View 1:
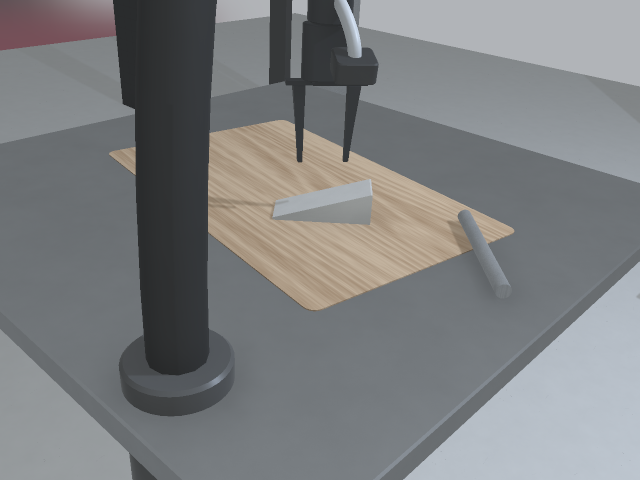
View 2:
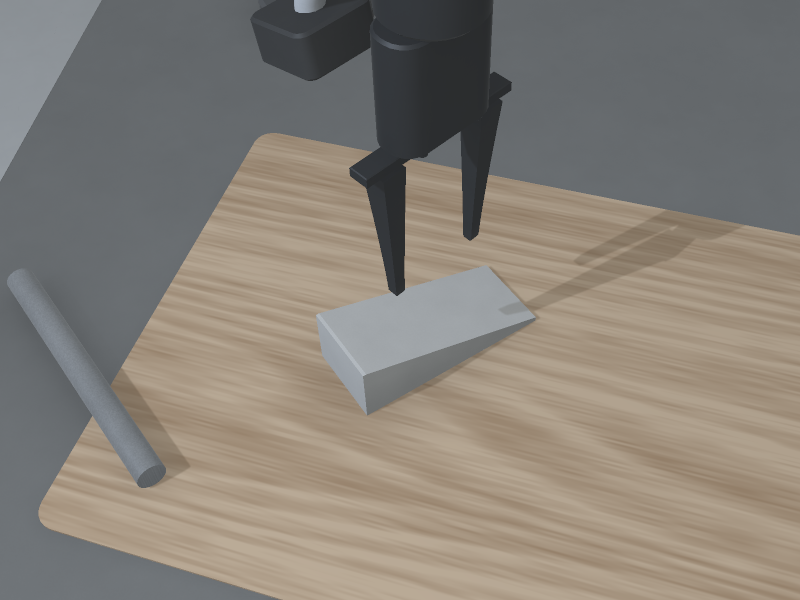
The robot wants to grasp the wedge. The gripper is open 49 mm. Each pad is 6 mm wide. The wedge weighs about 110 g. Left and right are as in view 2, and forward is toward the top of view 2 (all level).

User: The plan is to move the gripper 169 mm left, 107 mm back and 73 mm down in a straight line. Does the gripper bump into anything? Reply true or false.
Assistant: true
